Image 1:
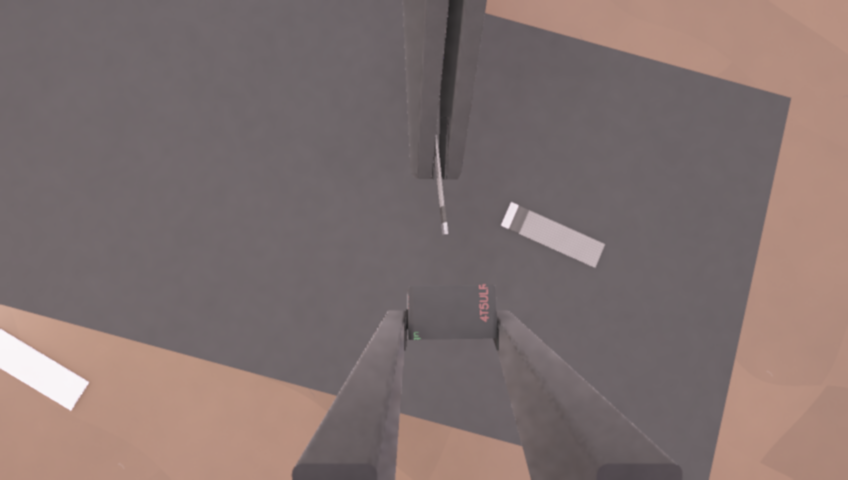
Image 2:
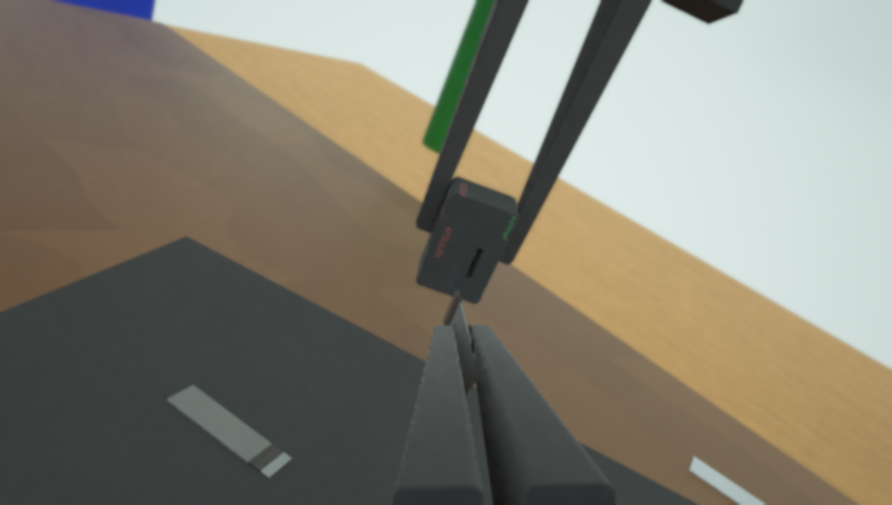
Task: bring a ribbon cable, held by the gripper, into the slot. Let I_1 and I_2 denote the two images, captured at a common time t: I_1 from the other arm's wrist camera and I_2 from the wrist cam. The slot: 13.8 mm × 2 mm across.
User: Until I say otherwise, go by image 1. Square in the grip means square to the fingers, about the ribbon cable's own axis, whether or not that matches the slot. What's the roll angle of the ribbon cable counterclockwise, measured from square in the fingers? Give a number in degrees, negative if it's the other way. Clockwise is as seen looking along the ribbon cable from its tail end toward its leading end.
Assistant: -22

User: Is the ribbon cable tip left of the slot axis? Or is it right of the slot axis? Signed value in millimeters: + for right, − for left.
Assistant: +5.1

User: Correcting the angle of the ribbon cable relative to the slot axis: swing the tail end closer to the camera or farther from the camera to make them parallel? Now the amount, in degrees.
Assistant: Farther, 9°

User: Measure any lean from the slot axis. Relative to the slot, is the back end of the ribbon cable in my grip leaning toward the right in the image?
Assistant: No

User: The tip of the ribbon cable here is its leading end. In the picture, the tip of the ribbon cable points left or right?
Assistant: right

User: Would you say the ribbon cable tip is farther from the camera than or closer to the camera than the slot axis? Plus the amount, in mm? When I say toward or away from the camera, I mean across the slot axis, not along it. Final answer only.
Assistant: Farther, 8.0 mm

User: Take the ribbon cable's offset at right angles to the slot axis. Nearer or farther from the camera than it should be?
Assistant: farther
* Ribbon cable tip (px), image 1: x=445, y=234
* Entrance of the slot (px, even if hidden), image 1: x=431, y=291
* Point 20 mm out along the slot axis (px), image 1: x=430, y=234
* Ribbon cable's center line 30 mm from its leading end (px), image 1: x=436, y=152
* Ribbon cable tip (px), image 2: x=450, y=305
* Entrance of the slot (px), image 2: x=474, y=263
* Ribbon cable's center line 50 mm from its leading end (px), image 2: x=468, y=388
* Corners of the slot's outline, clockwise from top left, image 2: x=478, y=248, x=483, y=250, x=469, y=279, x=464, y=277
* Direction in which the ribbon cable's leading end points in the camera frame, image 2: [-0.09, -0.37, 0.92]
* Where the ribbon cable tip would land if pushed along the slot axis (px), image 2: x=453, y=275
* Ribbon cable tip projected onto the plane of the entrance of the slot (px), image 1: x=446, y=292

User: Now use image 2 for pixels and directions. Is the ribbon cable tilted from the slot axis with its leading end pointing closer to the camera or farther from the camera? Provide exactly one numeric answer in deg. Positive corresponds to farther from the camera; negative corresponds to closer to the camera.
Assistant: +7
